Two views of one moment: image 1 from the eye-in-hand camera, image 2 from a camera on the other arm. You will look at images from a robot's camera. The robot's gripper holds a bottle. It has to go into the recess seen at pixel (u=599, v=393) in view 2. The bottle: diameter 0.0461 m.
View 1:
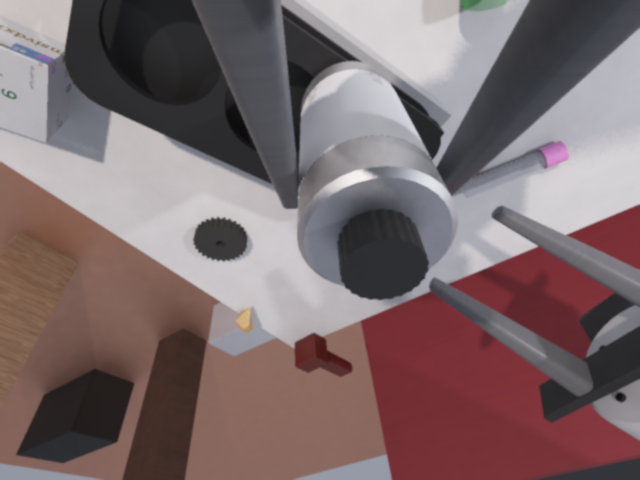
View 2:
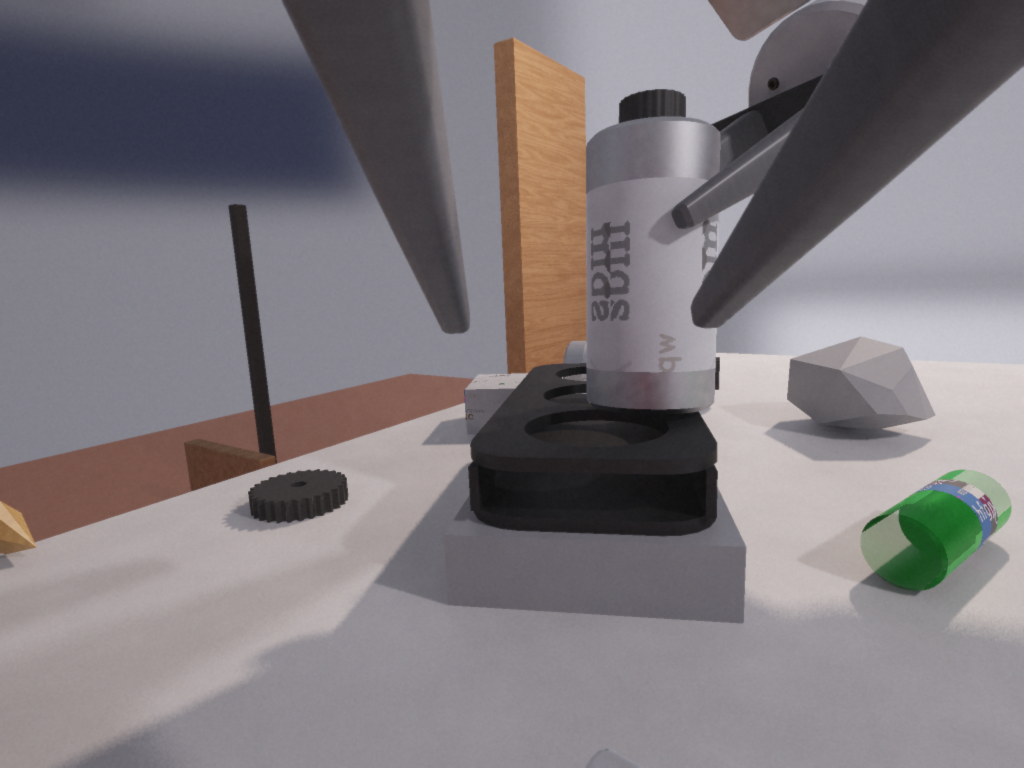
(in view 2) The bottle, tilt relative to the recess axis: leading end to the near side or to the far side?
near side
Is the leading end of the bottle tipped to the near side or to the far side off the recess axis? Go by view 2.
near side
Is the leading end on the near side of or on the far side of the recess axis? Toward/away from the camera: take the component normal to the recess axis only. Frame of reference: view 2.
near side
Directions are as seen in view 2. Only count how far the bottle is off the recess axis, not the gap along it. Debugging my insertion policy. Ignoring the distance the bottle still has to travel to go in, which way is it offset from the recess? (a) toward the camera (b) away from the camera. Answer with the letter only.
a
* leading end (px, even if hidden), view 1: (348, 111)
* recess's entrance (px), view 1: (275, 111)
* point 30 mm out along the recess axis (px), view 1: (275, 142)
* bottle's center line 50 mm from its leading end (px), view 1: (359, 161)
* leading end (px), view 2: (649, 405)
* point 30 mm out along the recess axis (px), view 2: (598, 323)
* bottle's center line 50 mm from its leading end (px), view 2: (650, 269)
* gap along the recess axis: 2 mm
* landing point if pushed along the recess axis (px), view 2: (648, 409)
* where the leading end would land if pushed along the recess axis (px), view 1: (347, 109)
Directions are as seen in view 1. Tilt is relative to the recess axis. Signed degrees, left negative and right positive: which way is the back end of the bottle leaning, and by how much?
-3.0°
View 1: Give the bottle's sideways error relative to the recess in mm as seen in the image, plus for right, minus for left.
+35 mm
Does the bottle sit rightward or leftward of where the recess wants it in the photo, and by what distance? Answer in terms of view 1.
Rightward, 35 mm
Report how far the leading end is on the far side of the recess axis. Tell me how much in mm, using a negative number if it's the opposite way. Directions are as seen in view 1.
5
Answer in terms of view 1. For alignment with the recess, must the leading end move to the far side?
no
